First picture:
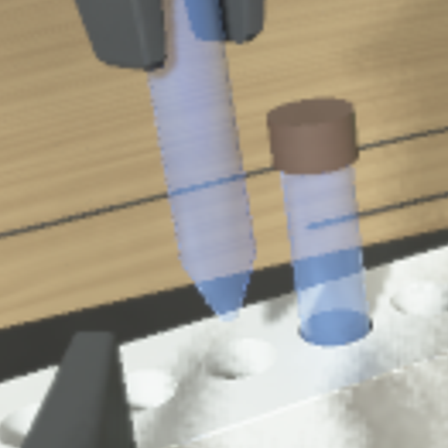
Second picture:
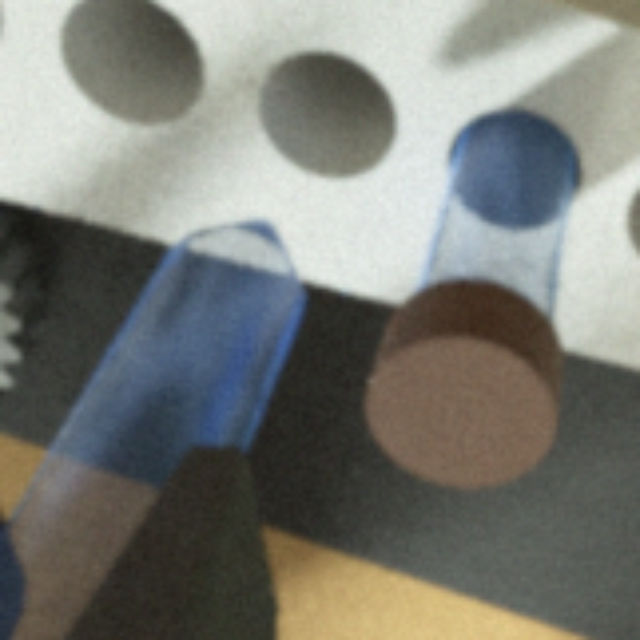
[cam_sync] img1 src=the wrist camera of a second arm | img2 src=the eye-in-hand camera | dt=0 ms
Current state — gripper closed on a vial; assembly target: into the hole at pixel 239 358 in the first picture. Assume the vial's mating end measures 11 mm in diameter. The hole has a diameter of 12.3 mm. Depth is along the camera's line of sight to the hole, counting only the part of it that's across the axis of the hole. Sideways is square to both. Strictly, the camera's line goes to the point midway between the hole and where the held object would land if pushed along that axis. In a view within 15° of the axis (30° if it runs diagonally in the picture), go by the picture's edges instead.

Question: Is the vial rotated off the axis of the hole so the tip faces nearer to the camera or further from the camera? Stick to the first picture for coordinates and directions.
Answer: Nearer

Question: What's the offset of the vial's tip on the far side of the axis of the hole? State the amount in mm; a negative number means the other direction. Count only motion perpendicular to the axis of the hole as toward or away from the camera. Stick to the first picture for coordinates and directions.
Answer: -7
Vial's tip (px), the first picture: x=229, y=317
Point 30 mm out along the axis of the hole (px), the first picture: x=209, y=180
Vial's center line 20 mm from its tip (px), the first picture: x=207, y=190
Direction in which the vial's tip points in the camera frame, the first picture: [0.10, 0.88, 0.45]
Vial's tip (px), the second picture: x=262, y=231
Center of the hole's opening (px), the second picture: x=328, y=116
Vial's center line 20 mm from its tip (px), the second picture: x=199, y=358
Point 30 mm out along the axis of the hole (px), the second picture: x=241, y=299
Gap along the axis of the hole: 11 mm
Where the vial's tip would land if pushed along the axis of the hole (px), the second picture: x=291, y=171
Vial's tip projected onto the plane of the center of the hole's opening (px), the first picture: x=240, y=380
